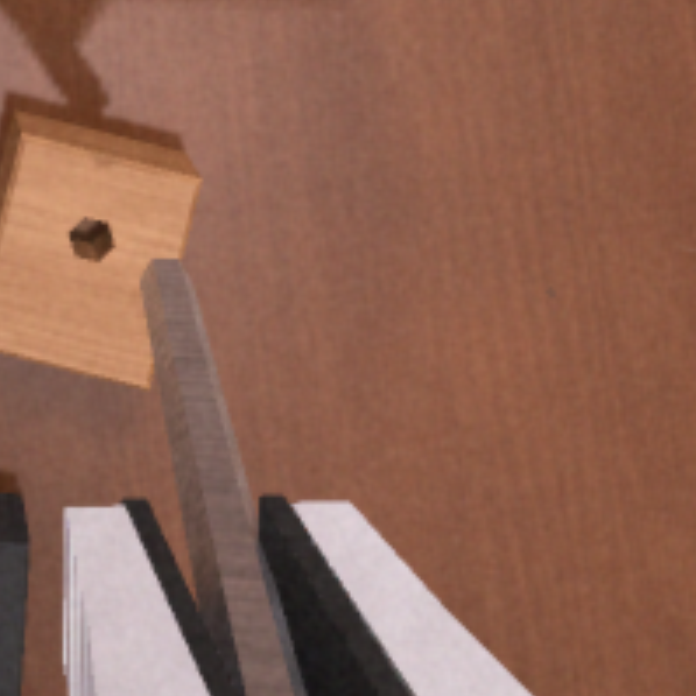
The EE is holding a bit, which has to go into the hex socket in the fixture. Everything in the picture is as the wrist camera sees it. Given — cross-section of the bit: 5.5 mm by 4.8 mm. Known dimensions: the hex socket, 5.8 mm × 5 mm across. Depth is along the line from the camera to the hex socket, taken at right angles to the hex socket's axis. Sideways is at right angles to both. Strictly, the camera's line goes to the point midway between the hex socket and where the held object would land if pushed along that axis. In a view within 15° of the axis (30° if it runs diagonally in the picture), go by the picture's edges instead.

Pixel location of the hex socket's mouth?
(91, 239)
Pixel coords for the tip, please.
(165, 280)
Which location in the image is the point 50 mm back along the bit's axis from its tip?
(221, 525)
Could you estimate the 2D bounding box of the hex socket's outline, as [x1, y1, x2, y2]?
[69, 217, 114, 261]
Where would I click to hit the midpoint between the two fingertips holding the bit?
(200, 569)
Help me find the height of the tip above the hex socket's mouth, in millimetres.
26.2 mm
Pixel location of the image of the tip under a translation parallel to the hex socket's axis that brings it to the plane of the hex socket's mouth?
(127, 197)
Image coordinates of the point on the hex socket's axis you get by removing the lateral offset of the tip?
(124, 329)
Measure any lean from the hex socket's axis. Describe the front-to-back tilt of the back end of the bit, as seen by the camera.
Leaning toward the camera
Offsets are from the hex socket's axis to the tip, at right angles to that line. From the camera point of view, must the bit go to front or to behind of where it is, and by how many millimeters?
To behind, 3.2 mm
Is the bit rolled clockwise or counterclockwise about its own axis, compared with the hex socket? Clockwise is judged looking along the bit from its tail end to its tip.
counterclockwise
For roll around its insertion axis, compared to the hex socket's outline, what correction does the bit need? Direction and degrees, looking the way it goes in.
Clockwise 13°
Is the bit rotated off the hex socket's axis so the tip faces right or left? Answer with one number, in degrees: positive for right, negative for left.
5
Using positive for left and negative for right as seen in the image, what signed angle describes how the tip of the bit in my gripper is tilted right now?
-5°
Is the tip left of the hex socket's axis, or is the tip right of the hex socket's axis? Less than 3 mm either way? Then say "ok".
right
